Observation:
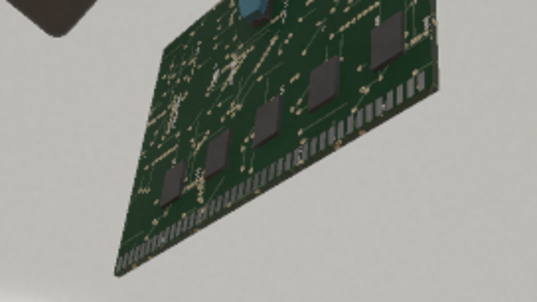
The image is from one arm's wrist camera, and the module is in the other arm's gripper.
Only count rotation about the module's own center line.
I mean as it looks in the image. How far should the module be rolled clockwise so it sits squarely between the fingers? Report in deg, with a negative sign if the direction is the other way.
8

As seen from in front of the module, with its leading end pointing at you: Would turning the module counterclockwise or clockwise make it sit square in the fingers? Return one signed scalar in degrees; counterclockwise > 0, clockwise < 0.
-8

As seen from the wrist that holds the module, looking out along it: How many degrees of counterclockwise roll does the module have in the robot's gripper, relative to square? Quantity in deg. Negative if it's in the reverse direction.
-8
